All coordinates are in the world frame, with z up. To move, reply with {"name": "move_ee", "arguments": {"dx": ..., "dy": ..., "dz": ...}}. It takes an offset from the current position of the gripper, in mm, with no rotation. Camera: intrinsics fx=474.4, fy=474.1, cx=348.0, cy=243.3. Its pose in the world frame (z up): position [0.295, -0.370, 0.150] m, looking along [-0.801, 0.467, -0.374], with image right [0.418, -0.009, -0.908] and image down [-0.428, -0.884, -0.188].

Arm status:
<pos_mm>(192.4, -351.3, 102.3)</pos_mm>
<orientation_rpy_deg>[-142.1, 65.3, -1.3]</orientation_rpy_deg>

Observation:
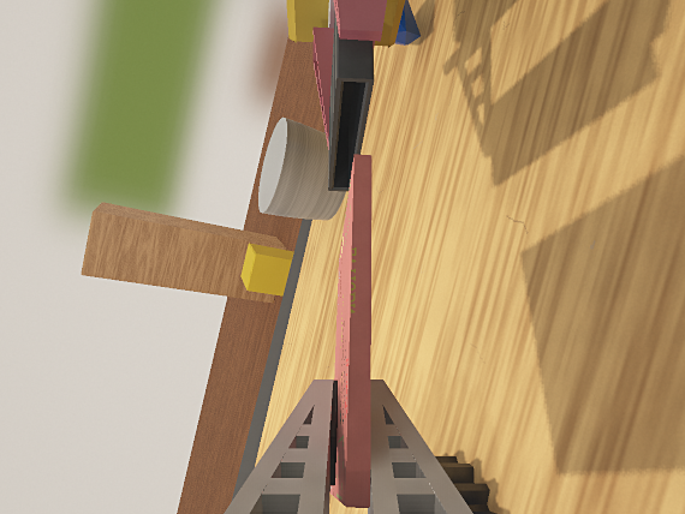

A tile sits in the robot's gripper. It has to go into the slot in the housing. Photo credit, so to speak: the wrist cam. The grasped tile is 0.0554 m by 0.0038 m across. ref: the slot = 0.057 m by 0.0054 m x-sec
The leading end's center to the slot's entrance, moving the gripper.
{"name": "move_ee", "arguments": {"dx": -3.8, "dy": 26.9, "dz": -0.4}}
